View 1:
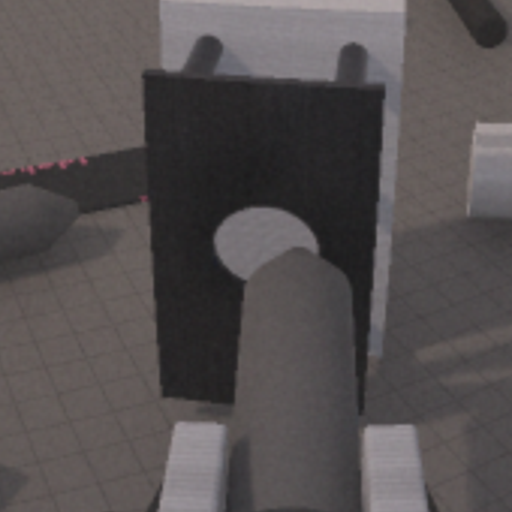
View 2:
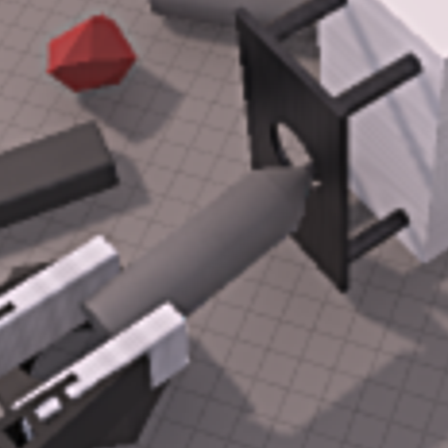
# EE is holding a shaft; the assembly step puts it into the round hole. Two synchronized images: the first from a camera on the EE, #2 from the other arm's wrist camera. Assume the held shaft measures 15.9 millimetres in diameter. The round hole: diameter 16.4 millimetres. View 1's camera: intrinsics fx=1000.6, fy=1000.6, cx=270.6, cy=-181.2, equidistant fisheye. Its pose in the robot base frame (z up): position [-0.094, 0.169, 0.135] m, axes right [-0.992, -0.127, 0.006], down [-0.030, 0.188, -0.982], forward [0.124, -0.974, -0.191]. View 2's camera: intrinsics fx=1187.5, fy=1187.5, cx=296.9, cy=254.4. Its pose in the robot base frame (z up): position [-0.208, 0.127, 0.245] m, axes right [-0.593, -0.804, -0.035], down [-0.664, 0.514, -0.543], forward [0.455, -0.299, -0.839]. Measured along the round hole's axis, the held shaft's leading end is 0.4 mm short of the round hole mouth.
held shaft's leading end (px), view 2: (306, 174)
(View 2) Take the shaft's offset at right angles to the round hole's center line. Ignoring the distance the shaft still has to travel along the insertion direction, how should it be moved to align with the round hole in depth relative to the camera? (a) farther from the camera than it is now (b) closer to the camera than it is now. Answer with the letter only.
a
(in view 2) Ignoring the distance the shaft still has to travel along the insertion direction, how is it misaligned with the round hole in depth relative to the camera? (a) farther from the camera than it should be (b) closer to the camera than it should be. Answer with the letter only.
b
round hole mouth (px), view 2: (293, 158)
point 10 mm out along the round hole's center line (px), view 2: (255, 180)
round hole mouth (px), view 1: (265, 252)
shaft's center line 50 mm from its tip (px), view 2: (123, 318)
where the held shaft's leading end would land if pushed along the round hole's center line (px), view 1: (298, 254)
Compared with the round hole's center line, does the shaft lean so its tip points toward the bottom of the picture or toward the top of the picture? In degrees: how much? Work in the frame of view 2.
up, 6 degrees
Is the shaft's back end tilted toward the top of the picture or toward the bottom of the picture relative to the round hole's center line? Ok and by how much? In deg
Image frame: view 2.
down, 6 degrees
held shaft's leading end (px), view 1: (298, 256)
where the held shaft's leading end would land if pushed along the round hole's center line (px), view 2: (307, 173)
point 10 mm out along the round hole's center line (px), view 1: (256, 290)
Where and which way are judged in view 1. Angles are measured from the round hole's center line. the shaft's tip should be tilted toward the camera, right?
no
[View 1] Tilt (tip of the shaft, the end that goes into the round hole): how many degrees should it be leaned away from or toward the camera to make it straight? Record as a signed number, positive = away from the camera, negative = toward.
3°
